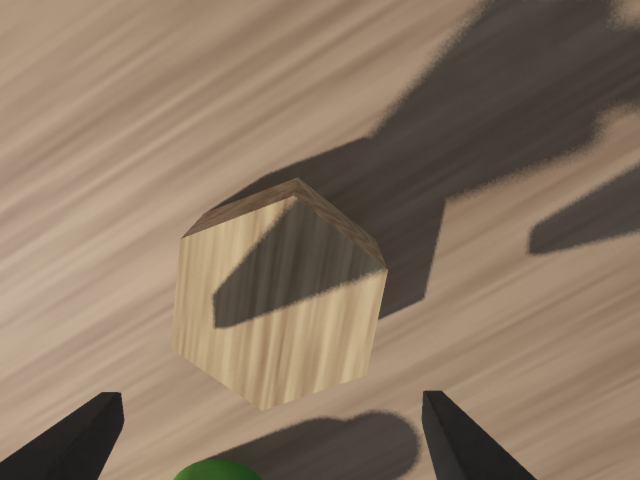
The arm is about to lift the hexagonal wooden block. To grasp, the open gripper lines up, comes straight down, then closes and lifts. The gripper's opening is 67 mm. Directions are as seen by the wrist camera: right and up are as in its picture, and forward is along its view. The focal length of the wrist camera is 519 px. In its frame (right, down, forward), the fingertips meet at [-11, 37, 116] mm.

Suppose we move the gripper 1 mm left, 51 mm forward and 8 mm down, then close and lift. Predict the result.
A finger catches its edge, and pushes it aside.

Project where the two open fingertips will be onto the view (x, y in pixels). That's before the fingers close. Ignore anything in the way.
[179, 381] and [387, 380]

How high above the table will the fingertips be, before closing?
9 mm

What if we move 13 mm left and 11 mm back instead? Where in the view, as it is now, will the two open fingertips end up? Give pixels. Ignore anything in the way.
[39, 424] and [370, 422]

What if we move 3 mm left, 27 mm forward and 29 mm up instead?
[148, 268] and [390, 267]

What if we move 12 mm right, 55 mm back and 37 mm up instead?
[45, 246] and [611, 244]

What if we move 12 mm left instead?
[67, 406] and [366, 404]

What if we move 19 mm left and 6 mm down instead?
[37, 432] and [337, 430]

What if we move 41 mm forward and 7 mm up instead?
[174, 340] and [395, 339]

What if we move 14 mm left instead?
[60, 407] and [359, 405]
